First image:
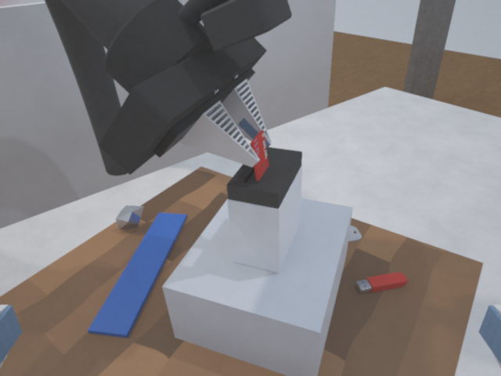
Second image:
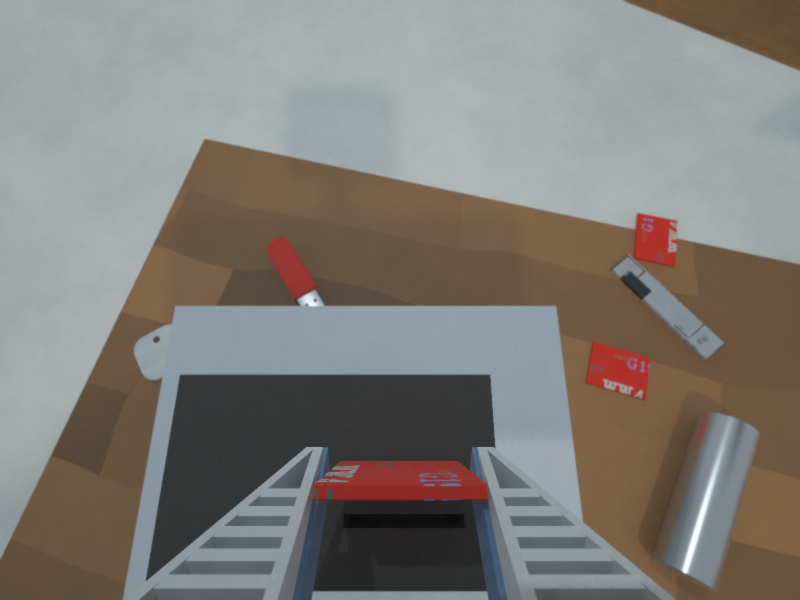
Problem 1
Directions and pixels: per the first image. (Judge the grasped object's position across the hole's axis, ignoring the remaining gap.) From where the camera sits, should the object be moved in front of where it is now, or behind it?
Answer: behind
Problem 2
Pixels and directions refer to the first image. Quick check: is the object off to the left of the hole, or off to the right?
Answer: It's off to the right.
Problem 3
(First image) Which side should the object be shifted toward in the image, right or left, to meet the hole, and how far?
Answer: Left, 10 mm
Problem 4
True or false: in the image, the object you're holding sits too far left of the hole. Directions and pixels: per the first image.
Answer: False
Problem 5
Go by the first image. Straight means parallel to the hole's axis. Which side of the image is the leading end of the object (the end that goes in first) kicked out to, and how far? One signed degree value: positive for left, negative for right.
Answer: -7°
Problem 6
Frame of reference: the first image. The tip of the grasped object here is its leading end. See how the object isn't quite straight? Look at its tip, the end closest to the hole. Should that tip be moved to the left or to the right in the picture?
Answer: Left
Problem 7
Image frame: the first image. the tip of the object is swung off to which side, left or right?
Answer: right
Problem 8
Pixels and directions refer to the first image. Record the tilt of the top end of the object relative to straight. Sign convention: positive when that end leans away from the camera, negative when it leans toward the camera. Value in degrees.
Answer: 2°
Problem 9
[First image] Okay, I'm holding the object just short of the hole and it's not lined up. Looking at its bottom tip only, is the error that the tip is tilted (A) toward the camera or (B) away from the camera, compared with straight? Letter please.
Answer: A
